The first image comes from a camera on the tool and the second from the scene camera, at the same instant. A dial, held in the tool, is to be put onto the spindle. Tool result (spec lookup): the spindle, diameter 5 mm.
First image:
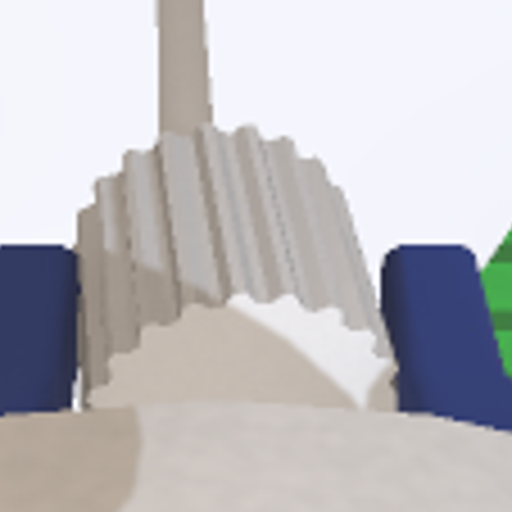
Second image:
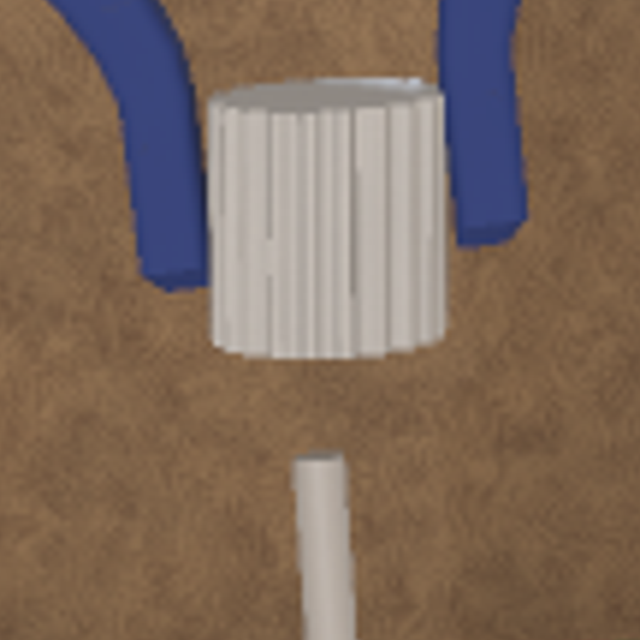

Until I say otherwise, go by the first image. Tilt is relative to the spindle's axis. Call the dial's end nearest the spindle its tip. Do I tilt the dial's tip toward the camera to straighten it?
No.
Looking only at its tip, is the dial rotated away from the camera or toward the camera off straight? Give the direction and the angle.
Toward the camera, 2.5°
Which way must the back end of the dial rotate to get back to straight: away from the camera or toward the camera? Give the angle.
Toward the camera, 2.5°
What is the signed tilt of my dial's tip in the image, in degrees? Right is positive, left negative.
-3.5°
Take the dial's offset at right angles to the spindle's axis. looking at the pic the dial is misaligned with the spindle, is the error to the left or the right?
to the right
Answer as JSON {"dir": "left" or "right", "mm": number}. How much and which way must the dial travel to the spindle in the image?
{"dir": "left", "mm": 1.7}
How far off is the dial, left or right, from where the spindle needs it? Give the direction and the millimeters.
1.7 mm right
